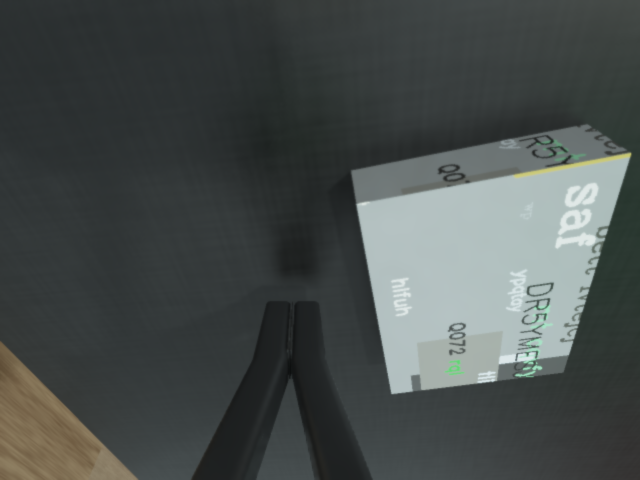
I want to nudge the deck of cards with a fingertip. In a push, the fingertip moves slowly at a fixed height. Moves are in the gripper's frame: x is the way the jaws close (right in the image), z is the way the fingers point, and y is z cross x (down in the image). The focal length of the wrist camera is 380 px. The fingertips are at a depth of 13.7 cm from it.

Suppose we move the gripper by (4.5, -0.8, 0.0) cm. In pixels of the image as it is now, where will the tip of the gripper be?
(420, 300)

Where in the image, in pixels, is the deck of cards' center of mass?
(470, 284)

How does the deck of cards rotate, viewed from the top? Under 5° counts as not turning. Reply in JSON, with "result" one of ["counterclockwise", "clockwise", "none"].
{"result": "none"}

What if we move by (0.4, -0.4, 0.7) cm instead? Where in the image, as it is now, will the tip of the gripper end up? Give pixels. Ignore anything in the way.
(303, 293)

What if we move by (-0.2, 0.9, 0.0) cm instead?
(289, 332)

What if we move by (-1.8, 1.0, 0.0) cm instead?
(246, 333)

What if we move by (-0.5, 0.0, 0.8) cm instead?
(281, 298)
